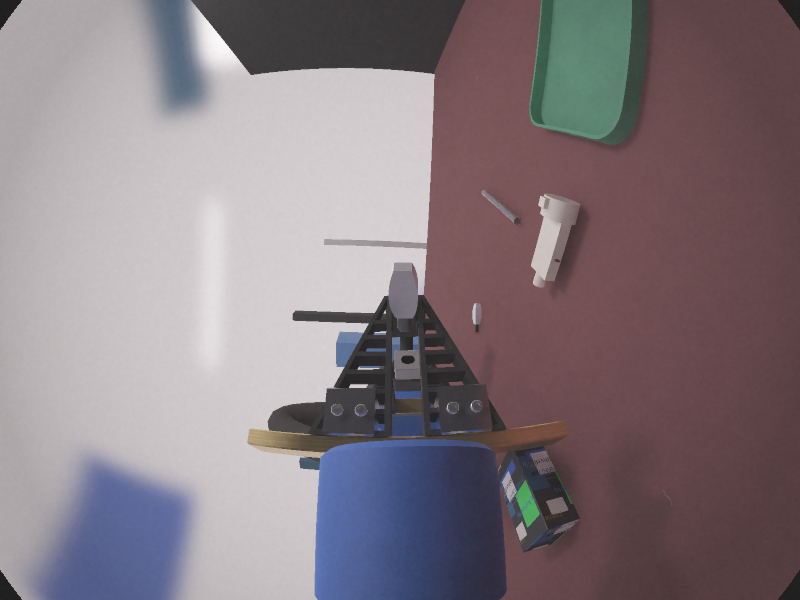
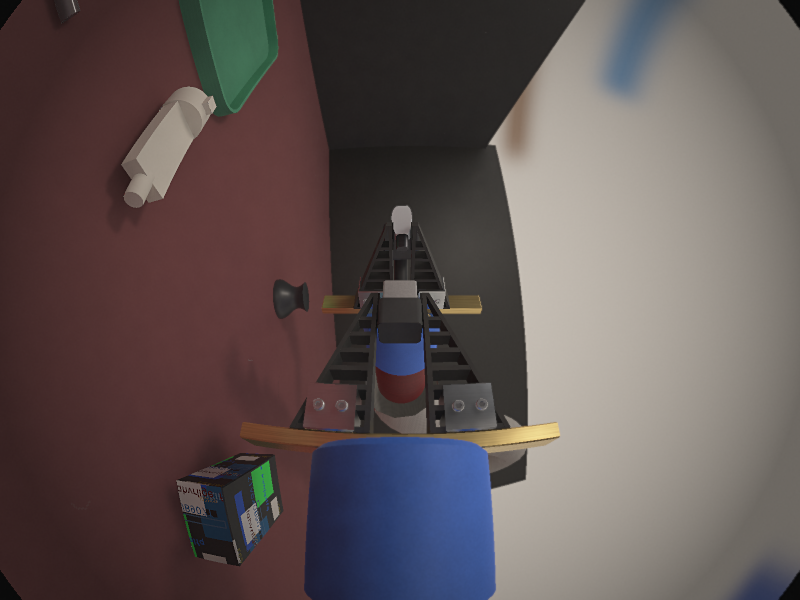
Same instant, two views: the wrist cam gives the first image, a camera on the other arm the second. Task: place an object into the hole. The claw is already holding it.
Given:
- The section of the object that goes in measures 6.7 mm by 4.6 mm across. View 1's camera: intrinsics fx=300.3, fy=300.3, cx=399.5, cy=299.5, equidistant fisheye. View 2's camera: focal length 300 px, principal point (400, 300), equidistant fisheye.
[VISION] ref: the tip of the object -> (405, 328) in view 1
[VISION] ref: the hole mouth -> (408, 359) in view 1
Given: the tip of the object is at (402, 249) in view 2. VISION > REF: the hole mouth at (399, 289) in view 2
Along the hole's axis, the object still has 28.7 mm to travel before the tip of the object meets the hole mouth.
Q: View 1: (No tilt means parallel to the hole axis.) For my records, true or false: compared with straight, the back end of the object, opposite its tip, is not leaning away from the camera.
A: False
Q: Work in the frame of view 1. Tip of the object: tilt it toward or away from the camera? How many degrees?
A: Away, 2°
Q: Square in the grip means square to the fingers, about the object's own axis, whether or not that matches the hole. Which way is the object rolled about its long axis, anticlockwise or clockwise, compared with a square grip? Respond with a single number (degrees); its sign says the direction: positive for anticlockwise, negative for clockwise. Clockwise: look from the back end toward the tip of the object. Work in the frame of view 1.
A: -4
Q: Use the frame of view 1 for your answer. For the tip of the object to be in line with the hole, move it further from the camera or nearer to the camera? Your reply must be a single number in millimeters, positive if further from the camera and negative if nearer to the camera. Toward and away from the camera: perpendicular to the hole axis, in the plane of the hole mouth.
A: 0.9
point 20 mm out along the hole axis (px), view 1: (407, 338)
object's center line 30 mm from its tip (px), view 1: (403, 279)
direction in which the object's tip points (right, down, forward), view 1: [0.03, 0.71, 0.71]
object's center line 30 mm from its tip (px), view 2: (402, 215)
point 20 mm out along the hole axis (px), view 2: (399, 259)
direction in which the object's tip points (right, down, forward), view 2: [-0.01, 0.80, -0.60]
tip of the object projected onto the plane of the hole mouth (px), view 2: (402, 290)
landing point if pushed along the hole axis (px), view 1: (405, 360)
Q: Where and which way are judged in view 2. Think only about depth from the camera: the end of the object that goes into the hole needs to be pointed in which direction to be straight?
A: Toward the camera
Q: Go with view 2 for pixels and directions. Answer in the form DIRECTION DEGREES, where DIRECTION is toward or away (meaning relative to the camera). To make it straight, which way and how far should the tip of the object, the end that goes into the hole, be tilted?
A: toward 2
